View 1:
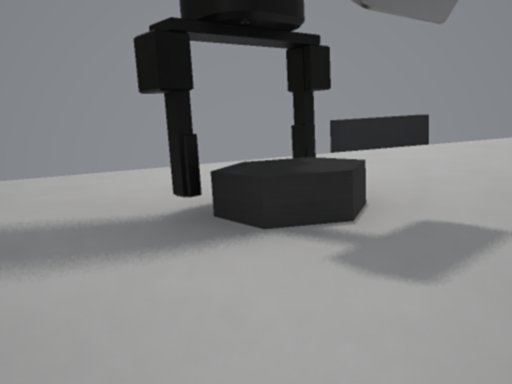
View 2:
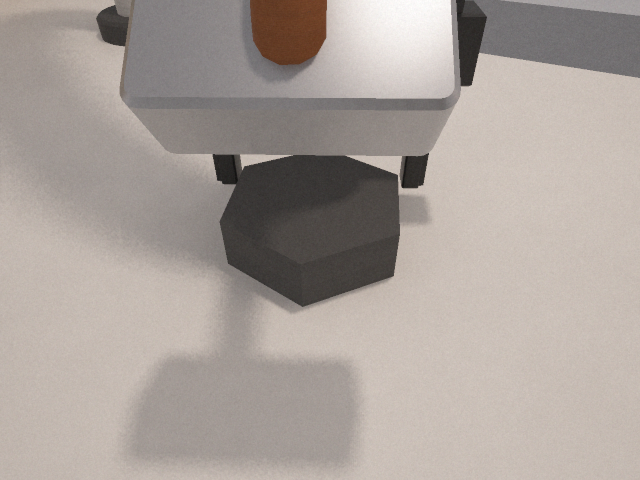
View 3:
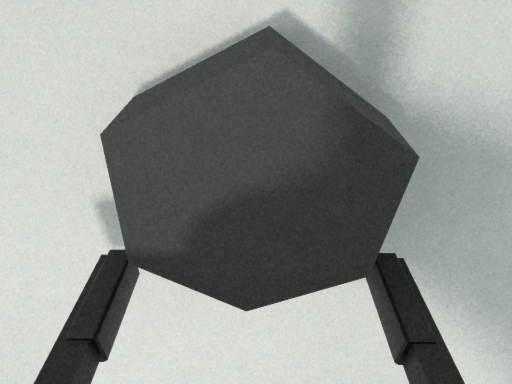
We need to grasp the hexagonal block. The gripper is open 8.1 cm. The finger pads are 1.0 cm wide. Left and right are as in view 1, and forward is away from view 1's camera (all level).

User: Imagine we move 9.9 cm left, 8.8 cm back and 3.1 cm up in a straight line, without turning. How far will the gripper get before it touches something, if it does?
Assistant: About 1.5 cm
